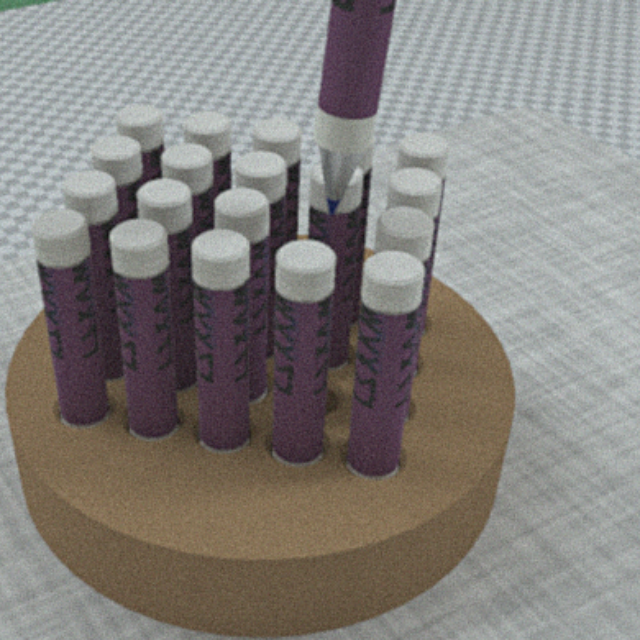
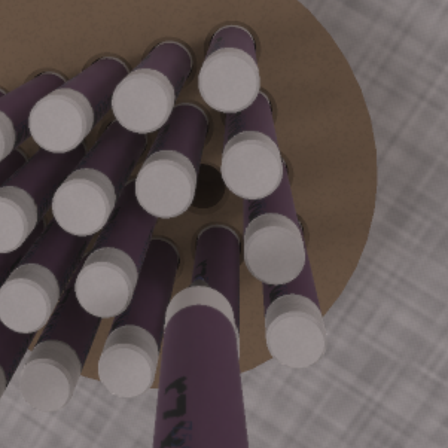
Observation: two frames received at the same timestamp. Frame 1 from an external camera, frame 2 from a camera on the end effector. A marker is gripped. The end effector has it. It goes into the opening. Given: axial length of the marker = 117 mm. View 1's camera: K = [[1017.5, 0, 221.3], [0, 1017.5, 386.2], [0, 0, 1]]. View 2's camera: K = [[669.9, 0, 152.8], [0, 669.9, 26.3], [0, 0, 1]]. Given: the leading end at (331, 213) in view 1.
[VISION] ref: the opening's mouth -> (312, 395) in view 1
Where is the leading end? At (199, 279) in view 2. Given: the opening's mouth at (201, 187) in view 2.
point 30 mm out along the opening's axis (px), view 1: (315, 331)
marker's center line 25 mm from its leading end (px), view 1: (342, 141)
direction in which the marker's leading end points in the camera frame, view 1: [-0.06, 0.77, 0.63]
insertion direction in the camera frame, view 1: [0.02, 0.76, 0.65]
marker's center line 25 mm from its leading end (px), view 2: (199, 318)
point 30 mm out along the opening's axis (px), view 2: (197, 214)
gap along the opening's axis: 79.9 mm
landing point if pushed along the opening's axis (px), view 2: (210, 190)
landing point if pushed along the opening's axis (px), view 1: (320, 400)
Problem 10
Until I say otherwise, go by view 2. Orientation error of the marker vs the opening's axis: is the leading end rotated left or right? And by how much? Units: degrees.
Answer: 3 degrees left
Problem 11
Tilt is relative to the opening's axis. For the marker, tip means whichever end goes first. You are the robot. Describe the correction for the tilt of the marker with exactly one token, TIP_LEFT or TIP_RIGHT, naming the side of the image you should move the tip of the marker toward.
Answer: TIP_RIGHT
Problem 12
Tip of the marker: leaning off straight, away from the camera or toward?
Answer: Away
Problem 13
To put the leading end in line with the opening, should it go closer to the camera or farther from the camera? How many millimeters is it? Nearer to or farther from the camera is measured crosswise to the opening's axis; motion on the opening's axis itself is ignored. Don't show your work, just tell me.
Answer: 0.6 mm closer
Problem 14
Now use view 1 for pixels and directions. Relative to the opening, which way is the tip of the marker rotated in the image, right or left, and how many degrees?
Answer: Left, 5 degrees
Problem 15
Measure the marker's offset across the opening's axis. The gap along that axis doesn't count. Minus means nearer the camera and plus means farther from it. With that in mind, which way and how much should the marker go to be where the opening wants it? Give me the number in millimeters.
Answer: +2.5 mm
